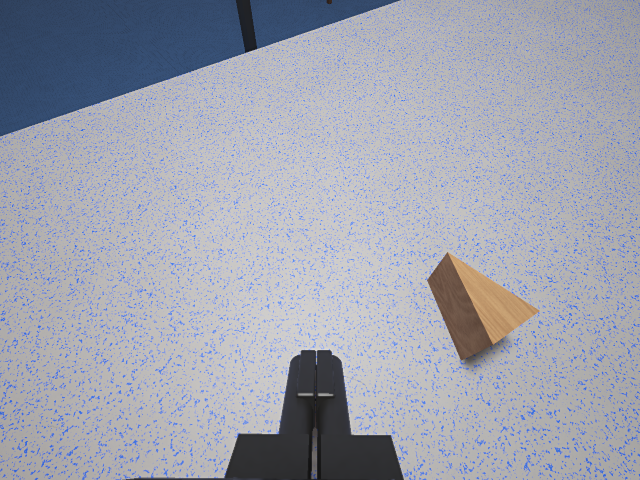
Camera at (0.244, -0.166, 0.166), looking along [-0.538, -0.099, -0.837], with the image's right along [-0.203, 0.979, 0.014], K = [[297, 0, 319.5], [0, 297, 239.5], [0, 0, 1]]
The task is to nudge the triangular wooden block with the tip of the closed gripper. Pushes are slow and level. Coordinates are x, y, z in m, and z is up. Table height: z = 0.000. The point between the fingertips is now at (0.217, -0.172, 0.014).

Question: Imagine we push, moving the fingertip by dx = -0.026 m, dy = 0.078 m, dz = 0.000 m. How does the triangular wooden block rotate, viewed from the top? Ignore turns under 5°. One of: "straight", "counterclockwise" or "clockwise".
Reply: counterclockwise

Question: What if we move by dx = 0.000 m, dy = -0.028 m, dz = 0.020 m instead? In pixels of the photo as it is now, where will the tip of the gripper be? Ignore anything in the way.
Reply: (252, 340)

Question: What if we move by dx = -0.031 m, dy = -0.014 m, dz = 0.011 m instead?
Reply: (302, 289)
